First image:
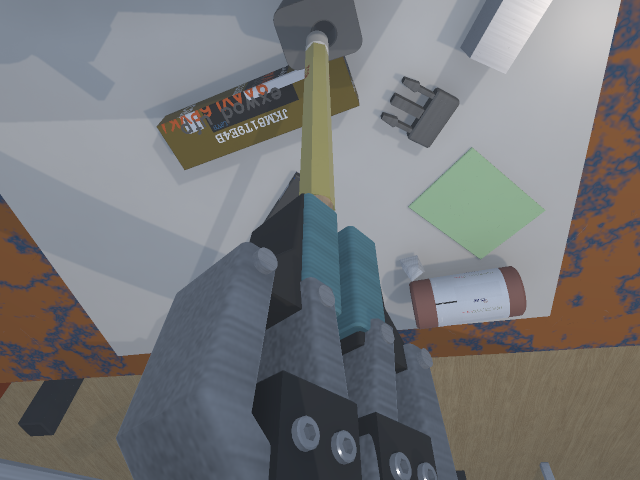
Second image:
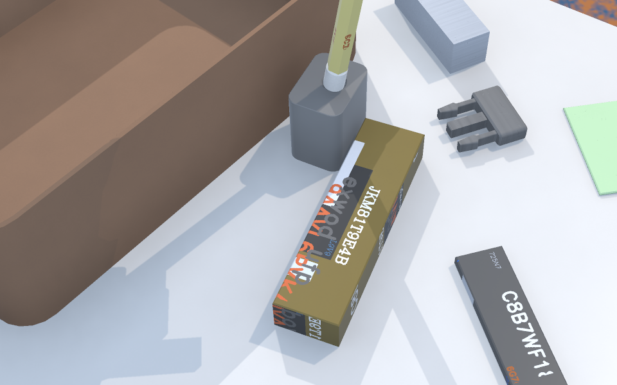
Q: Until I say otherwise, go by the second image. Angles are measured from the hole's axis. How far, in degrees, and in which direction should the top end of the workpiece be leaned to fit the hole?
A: 8° to the left

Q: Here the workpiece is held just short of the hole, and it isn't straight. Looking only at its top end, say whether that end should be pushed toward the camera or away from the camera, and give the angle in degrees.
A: Away from the camera, 5°

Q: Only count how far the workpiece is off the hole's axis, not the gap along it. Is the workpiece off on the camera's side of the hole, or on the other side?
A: the camera's side

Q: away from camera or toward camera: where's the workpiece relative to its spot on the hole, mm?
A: toward camera, 4.2 mm

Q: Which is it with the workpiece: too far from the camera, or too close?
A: Too close to the camera, 4.2 mm.
